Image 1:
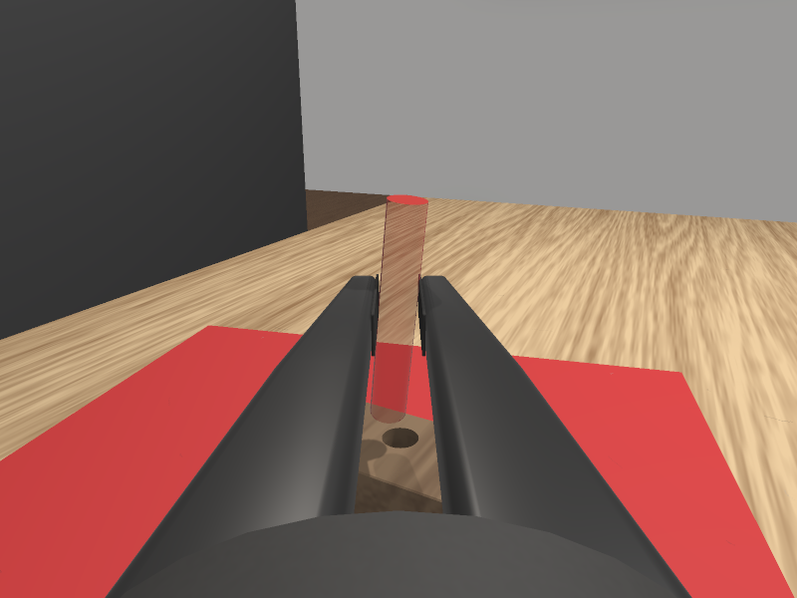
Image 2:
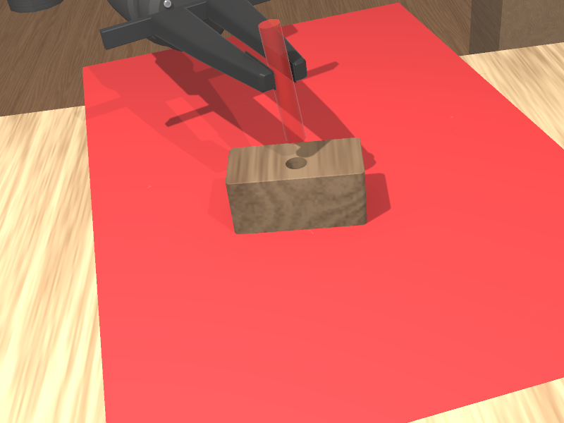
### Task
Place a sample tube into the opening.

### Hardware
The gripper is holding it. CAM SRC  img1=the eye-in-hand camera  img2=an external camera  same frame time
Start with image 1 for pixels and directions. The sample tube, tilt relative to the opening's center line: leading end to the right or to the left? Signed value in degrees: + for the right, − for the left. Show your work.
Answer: Leading end at (387, 413)
50 mm back along its center line: (401, 268)
If it were straight, that would be at (386, 264)
The difference has a component of 14.6 px to the right
At about 3.42 px/mm, that's 14.6 / 3.42 = 4.3 mm
Its upper end leans asin(4.3 / 50) = 5° that way, so its leading end points to the left
Final answer: -5
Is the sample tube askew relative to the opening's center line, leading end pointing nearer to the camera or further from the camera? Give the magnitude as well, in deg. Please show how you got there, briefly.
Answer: If it were straight, the sample tube would be seen about 60° from end-on
It's seen about 56° from end-on
Its upper end leans 60 - 56 = 4° nearer to the camera, so its leading end points further from the camera
Final answer: 4 degrees further
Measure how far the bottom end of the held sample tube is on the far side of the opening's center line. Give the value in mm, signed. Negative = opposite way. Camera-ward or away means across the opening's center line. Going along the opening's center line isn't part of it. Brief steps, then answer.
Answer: Image 1: leading end at (387, 413), opening at (400, 437)
Image 2: leading end at (296, 139), opening at (296, 163)
Let g be the gap along the axis, d the offset away from image 1's camera, and s the offset to the right in image 1
s ≈ -4.1 mm
In image 1 it looks 7.5 mm out along the axis: 0.84 g + 0.54 d + 0.01 s = 7.5
In image 2 it looks 13.4 mm out along the axis: 0.84 g - 0.49 d - 0.24 s = 13.4
Solving: g = 12.0 mm, d = -4.7 mm
Final answer: -4.7
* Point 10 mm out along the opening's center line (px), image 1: (400, 411)
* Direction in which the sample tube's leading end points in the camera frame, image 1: [-0.09, 0.92, 0.38]
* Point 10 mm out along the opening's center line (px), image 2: (294, 148)
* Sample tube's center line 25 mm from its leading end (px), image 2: (287, 100)
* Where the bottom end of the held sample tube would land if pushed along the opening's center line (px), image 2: (298, 157)
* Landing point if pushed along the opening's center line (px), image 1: (387, 445)
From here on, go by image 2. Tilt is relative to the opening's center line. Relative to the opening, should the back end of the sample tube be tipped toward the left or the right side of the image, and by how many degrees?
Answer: Toward the right side, 6 degrees
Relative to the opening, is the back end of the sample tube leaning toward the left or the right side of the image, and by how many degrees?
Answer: Toward the left side, 6 degrees
